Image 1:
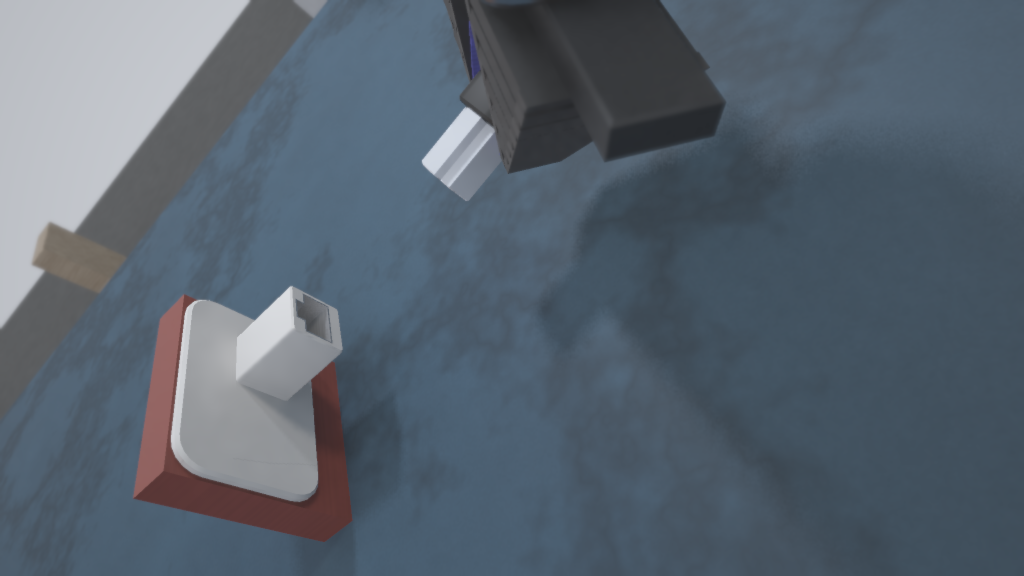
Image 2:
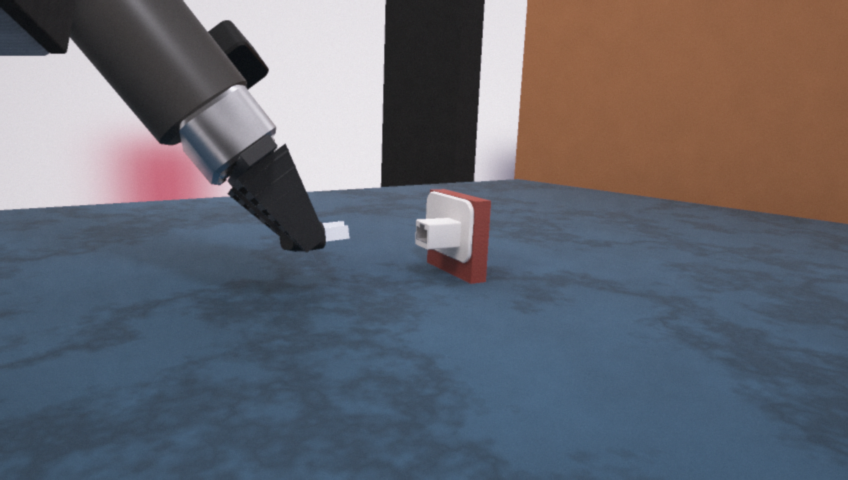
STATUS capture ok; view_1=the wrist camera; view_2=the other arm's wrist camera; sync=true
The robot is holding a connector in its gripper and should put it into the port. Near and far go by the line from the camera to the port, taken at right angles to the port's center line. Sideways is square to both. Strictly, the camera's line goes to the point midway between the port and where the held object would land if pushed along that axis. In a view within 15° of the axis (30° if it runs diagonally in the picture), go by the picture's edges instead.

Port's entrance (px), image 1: [317, 318]
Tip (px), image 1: [444, 181]
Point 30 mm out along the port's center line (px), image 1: [405, 237]
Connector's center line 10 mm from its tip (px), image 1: [474, 144]
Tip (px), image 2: [342, 232]
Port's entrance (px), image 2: [421, 234]
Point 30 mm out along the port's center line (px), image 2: [371, 238]
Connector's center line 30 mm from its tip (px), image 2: [290, 238]
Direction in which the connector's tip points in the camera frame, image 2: [0.73, -0.11, 0.67]
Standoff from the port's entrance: 45.8 mm
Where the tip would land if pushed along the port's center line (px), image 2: [421, 227]
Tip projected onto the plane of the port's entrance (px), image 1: [303, 313]
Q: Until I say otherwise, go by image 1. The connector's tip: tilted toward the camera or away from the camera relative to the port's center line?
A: Toward
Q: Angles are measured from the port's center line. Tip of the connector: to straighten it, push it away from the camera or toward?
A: Away
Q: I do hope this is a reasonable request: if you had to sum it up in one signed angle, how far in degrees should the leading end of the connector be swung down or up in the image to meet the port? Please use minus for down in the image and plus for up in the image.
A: +8°
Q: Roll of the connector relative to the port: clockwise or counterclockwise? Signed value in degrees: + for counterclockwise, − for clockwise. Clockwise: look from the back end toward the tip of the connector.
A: 12
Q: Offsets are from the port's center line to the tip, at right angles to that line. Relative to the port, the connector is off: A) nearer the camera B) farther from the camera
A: A
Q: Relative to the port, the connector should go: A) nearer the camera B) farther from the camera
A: B
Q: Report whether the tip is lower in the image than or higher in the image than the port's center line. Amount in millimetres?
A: Higher, 3.0 mm
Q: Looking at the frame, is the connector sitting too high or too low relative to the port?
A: Too high
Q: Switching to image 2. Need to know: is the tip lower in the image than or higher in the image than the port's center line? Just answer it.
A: Higher
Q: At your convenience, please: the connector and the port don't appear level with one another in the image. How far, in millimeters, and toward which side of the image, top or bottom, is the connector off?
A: Toward the top, 4.0 mm
